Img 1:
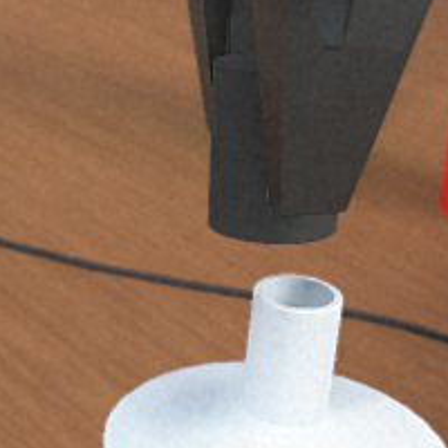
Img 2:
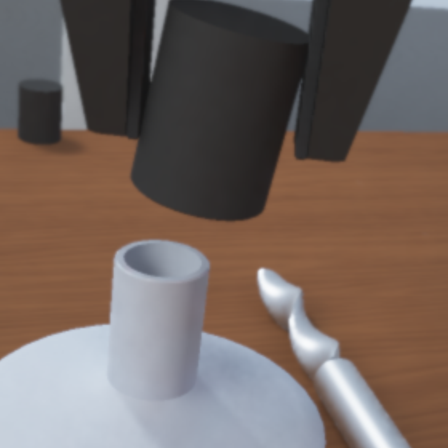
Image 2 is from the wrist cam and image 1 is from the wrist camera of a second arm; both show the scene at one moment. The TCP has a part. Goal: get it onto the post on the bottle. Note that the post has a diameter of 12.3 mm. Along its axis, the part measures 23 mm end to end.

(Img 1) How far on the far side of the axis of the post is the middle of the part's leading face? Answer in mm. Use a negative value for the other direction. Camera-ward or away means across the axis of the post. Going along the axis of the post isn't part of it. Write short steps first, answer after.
Img 1: bottom at (272, 226), post at (298, 292)
Img 2: bottom at (197, 192), post at (162, 259)
Let g be the gap along the axis, d the offset away from img 1's camera, and s the offset to the right in img 1
s ≈ -4.7 mm
In img 1 it looks 8.5 mm out along the axis: 0.91 g + 0.41 d + 0.01 s = 8.5
In img 2 it looks 3.7 mm across the axis (right is positive): 0.89 d - 0.46 s = 3.7
Solving: g = 8.6 mm, d = 1.7 mm
So: 1.7
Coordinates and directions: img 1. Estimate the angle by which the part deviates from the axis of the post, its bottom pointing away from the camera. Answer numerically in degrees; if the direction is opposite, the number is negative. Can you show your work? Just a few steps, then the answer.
If it were straight, the part would be seen about 68° from end-on
It's seen about 75° from end-on
Its upper end leans 75 - 68 = 7° away from the camera, so its bottom points toward the camera
So: -7
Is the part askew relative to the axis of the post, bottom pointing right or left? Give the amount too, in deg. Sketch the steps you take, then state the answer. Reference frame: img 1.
Bottom at (272, 226)
10 mm back along its center line: (275, 156)
If it were straight, that would be at (280, 158)
The difference has a component of 5.3 px left
At about 7.38 px/mm, that's 5.3 / 7.38 = 0.7 mm
Its upper end leans asin(0.7 / 10) = 4° that way, so its bottom points right
So: Right, 4°
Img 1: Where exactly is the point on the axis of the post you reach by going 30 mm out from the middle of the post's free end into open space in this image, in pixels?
(325, 85)
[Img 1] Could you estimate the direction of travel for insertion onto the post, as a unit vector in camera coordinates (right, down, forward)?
[-0.08, 0.93, 0.35]
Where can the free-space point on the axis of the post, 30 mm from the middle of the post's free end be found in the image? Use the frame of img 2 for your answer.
(184, 29)
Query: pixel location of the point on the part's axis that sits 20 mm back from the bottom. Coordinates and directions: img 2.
(235, 42)
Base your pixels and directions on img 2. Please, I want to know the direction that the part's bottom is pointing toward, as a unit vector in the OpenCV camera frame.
[-0.26, 0.88, 0.39]
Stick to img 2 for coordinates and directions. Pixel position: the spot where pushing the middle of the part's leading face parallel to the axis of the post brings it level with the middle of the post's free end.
(191, 251)
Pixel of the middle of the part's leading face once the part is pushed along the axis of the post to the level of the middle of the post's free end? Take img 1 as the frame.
(265, 283)
